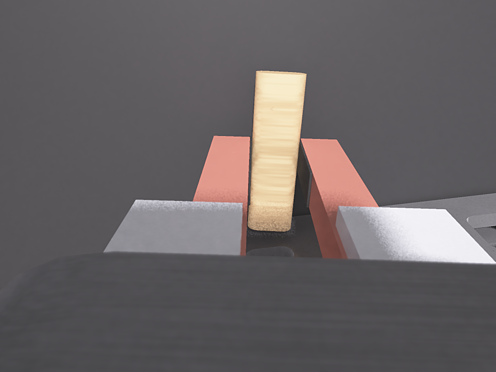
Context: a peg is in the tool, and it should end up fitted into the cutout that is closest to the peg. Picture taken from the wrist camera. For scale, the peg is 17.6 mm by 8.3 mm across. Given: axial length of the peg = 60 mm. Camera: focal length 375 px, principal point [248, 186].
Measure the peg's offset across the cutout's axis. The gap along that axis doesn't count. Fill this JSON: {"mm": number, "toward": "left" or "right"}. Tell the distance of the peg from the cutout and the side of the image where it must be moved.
{"mm": 1.6, "toward": "left"}
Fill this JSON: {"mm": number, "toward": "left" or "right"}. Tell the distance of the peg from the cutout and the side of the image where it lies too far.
{"mm": 1.6, "toward": "right"}
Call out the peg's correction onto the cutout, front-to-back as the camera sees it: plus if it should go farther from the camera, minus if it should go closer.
-10.1 mm
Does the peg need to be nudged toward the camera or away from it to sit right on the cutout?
Toward it
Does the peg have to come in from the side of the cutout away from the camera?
Yes
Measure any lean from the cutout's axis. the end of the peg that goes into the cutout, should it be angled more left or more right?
right
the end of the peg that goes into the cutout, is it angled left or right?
left
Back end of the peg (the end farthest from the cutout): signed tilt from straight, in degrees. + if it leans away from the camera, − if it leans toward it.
6°
